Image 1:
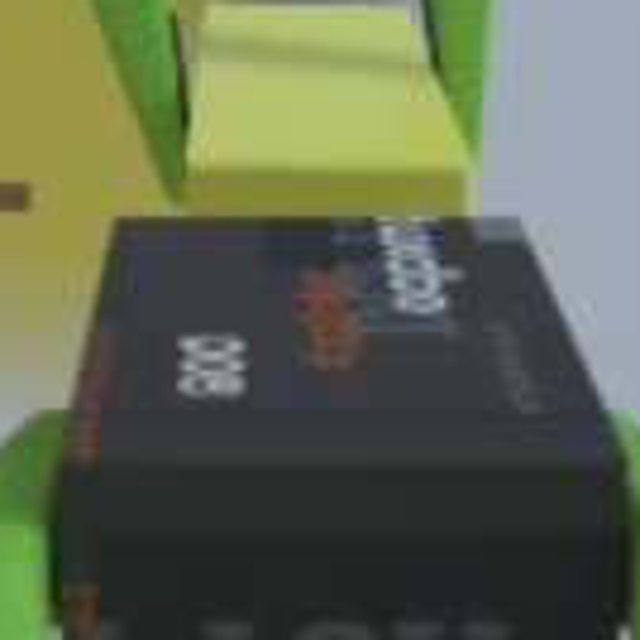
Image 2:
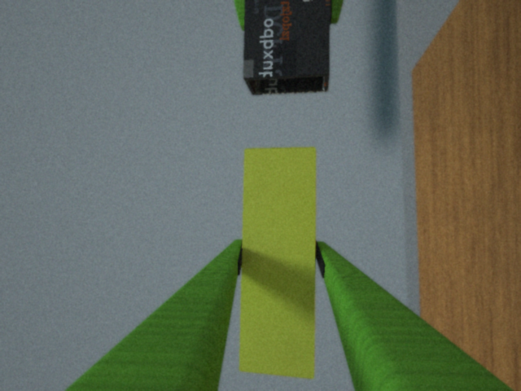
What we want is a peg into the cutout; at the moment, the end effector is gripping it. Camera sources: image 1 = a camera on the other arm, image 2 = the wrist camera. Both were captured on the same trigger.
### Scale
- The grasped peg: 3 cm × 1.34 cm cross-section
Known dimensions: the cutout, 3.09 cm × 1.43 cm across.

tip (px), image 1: (328, 225)
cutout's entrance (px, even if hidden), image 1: (315, 318)
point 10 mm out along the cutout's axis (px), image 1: (312, 282)
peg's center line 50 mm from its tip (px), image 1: (313, 113)
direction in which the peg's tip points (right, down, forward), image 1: [0.00, 0.23, -0.97]
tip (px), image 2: (281, 150)
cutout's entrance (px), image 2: (287, 85)
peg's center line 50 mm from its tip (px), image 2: (279, 266)
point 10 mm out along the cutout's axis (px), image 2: (287, 108)
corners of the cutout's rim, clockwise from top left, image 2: (249, 81), (323, 77), (322, 90), (255, 93)
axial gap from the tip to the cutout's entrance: 28.9 mm
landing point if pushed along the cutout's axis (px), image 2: (282, 86)
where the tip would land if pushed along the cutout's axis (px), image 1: (340, 317)
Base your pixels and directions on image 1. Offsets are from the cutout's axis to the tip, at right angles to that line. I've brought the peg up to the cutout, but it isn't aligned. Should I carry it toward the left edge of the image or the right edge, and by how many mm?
The left edge, 2.3 mm
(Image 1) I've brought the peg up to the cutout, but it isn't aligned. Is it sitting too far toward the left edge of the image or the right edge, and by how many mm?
The right edge, 2.3 mm
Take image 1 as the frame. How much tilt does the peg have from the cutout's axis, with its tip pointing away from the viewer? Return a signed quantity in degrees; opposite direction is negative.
0
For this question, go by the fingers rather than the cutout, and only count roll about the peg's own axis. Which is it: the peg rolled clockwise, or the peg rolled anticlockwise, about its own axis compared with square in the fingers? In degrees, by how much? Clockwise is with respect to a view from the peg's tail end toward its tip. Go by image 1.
anticlockwise, 9 degrees
